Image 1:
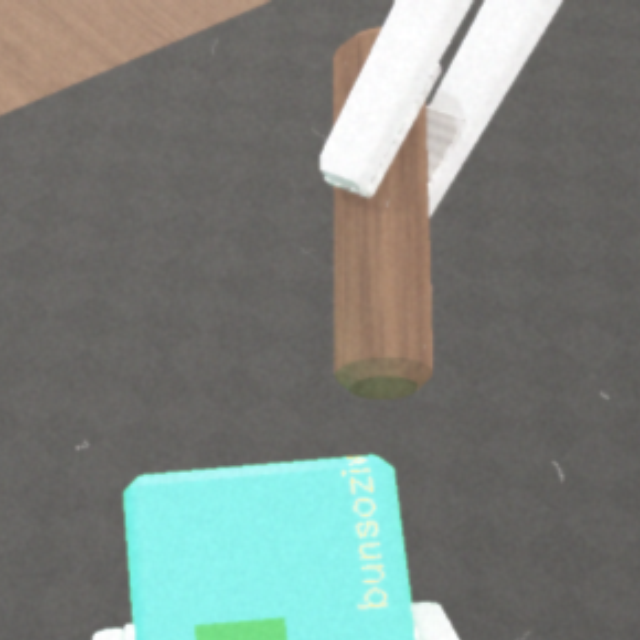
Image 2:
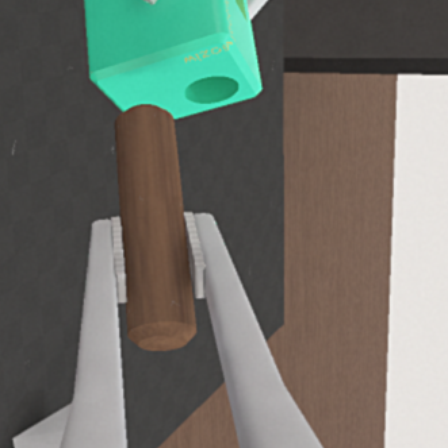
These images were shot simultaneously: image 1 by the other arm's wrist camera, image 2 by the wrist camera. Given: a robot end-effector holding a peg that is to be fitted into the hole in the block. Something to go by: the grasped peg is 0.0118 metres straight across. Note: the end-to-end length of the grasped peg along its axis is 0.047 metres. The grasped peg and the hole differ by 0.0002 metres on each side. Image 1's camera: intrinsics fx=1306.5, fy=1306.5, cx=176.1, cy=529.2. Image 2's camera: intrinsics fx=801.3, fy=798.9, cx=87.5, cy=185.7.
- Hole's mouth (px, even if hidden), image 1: (214, 492)
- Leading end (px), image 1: (383, 388)
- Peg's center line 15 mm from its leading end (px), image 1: (382, 273)
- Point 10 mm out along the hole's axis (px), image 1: (206, 408)
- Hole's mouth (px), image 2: (211, 90)
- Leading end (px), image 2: (143, 115)
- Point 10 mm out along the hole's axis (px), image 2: (217, 129)
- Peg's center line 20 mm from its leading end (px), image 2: (151, 204)
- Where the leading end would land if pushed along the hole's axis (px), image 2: (137, 56)
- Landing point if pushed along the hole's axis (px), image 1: (398, 498)
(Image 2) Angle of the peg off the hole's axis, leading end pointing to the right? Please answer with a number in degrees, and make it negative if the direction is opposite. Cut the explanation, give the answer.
0
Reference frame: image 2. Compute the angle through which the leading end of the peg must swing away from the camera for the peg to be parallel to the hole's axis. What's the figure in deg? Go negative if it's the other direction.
-6
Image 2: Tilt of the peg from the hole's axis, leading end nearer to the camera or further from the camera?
Further
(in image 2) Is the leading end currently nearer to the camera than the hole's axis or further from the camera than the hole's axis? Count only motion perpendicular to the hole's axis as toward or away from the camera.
Nearer
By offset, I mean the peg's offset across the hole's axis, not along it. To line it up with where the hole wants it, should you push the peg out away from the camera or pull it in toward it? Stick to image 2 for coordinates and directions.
Push out
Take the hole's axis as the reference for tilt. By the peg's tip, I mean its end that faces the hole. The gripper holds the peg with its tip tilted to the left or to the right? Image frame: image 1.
The tip is tilted to the left.
